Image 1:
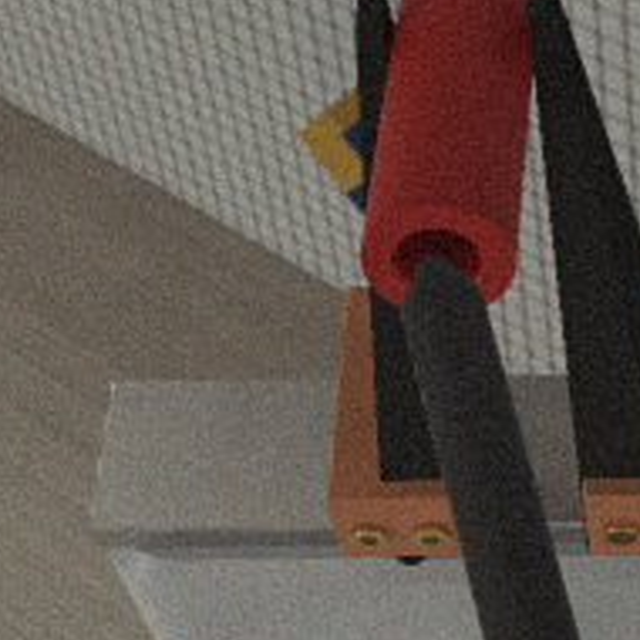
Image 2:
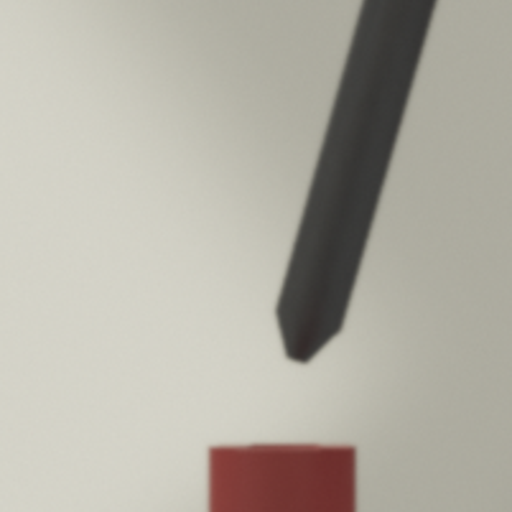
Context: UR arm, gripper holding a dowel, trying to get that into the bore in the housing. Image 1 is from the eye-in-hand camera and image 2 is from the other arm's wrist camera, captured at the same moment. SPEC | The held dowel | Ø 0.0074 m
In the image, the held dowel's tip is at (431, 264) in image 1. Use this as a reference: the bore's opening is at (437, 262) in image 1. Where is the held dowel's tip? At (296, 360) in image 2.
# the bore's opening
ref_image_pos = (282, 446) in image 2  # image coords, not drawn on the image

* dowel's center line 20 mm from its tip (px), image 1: (481, 451)
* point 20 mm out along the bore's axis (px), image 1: (418, 424)
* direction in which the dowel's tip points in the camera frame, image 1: [-0.27, -0.75, 0.60]
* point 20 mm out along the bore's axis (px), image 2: (282, 245)
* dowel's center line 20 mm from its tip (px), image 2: (349, 175)
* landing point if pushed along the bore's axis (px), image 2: (296, 443)
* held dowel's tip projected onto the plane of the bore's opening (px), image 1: (439, 198)
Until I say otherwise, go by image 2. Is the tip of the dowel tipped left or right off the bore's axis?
left
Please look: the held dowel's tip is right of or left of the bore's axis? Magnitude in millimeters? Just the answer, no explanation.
right, 1.5 mm
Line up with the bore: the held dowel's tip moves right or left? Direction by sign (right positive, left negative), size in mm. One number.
-1.5
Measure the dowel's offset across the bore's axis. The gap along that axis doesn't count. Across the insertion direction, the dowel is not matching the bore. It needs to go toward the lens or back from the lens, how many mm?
Toward the lens, 8.2 mm.
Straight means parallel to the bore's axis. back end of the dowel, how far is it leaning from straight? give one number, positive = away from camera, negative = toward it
-10.4°
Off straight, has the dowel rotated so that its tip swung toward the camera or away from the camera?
Away from the camera
